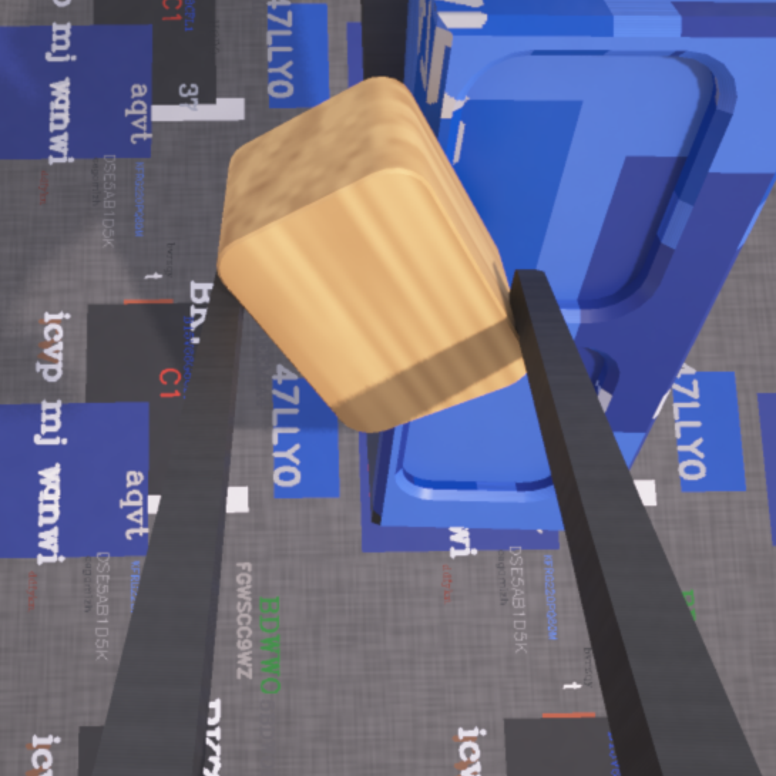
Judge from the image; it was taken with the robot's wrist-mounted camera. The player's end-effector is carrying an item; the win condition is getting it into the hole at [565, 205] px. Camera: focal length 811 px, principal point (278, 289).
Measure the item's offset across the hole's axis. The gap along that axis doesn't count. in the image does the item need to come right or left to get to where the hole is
right
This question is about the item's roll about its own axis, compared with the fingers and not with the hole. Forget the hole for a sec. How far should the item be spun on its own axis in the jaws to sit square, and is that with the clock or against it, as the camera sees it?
31 degrees with the clock
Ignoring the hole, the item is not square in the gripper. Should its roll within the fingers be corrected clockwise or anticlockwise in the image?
Clockwise
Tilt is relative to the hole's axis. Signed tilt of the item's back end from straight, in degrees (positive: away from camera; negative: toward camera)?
-2°
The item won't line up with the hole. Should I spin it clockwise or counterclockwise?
Spin it 31° clockwise.
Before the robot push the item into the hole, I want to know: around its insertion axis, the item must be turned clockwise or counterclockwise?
Clockwise
